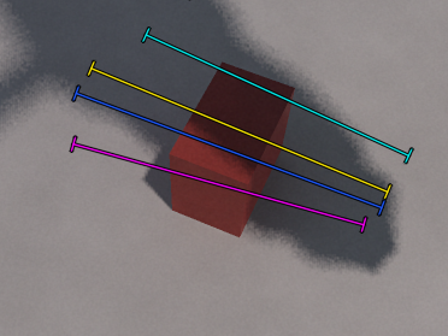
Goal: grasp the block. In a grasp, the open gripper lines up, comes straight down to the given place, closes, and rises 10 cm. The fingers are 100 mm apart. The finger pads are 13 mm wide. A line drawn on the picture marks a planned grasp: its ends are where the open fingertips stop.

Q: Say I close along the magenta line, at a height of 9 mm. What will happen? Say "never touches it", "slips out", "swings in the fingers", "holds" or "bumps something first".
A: holds
